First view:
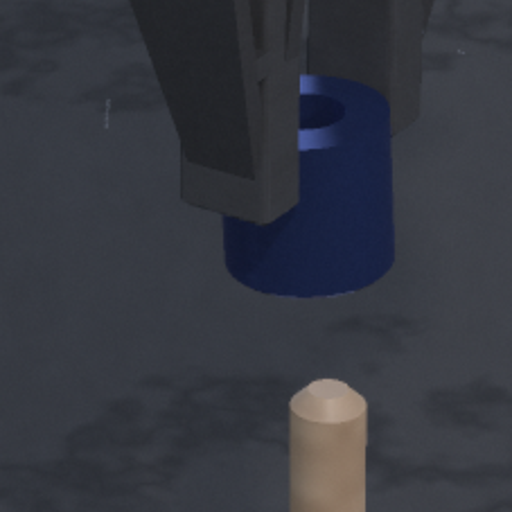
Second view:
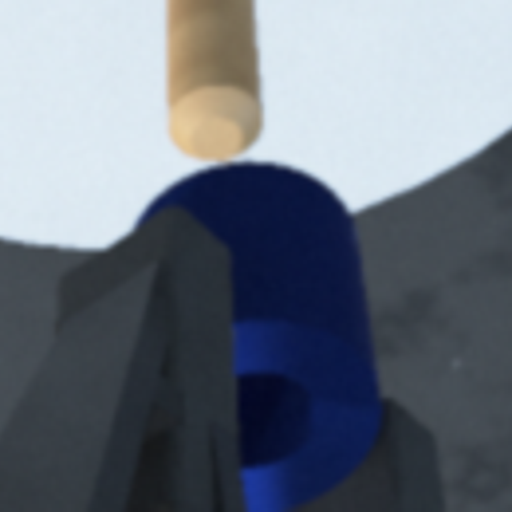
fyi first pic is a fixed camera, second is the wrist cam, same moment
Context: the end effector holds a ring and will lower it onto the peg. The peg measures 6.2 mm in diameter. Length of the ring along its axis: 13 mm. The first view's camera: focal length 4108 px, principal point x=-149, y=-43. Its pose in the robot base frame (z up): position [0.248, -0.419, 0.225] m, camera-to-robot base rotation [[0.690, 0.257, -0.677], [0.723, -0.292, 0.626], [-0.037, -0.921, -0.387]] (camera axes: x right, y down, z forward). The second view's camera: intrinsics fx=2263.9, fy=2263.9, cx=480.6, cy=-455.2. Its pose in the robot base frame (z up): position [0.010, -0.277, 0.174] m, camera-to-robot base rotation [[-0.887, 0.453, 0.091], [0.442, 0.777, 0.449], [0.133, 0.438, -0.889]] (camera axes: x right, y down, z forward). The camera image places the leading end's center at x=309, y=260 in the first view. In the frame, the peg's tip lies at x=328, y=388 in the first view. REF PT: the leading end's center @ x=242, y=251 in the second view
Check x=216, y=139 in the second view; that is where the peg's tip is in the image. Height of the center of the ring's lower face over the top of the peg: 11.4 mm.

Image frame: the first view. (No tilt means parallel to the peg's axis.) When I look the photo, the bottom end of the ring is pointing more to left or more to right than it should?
right
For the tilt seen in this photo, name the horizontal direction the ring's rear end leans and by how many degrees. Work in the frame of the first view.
Left, 3°
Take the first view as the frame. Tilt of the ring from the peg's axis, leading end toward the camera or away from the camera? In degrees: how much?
0°
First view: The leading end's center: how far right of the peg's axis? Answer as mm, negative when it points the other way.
-2
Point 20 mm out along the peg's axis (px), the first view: x=330, y=169
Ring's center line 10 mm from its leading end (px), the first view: x=304, y=149
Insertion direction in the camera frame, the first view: [0.04, 0.92, 0.39]
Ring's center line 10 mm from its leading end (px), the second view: x=251, y=374
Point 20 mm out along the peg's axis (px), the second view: x=226, y=379
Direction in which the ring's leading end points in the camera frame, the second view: [-0.14, -0.40, 0.91]
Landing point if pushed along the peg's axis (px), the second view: x=235, y=123
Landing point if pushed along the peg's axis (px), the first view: x=308, y=384
